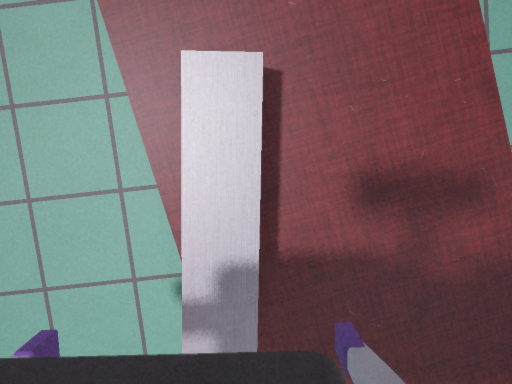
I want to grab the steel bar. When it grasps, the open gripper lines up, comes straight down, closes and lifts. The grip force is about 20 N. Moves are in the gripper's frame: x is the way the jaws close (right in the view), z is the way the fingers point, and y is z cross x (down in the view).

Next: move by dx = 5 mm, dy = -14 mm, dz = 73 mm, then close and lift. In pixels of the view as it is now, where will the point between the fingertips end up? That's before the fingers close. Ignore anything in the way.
[223, 252]

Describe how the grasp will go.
It swings in the fingers, since they grip too far from its center of mass.

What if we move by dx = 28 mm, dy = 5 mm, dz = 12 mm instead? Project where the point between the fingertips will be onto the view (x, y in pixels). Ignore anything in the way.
[267, 334]

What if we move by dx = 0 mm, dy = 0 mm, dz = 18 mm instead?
[203, 318]
